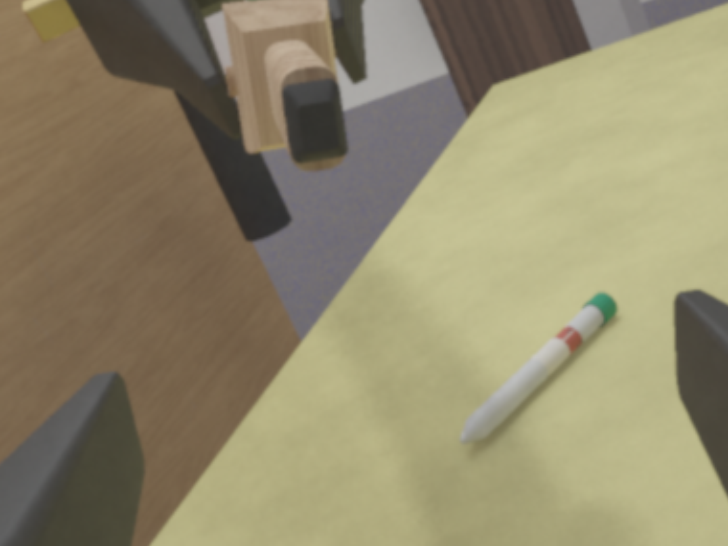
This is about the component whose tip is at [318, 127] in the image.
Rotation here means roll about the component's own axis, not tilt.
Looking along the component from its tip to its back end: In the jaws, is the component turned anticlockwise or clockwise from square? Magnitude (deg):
16° clockwise

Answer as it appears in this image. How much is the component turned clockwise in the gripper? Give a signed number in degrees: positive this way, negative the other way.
+16
